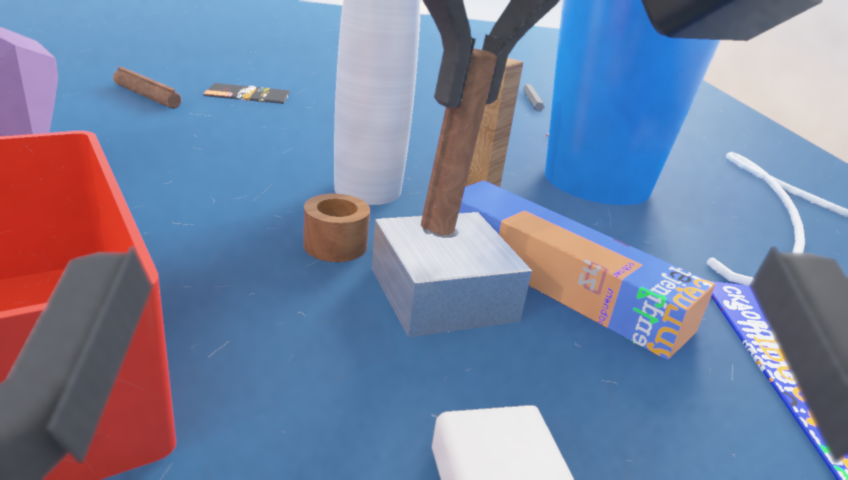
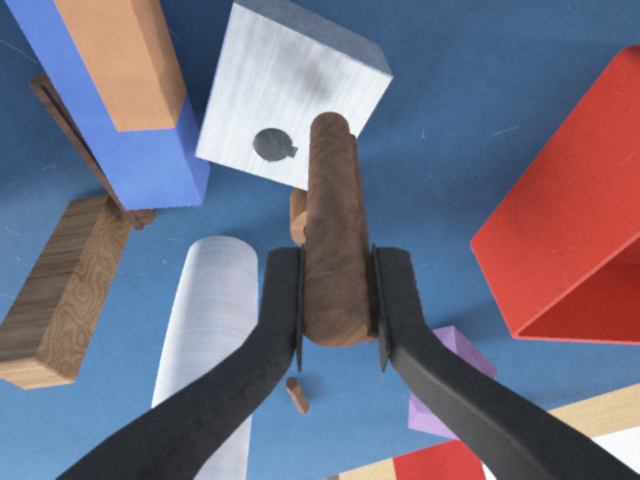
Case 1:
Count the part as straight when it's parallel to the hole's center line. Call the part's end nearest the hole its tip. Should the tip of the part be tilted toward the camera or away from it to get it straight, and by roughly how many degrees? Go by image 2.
Toward the camera, 2°
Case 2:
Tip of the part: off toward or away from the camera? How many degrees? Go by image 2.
Away, 2°
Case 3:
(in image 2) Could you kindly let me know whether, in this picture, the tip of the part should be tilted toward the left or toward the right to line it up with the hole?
The tip should be tilted toward the left.
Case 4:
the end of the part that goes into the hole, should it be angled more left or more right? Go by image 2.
left
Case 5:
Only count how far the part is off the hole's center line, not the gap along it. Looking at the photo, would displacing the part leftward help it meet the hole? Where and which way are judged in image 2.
Yes
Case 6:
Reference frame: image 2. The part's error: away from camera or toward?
Toward the camera.
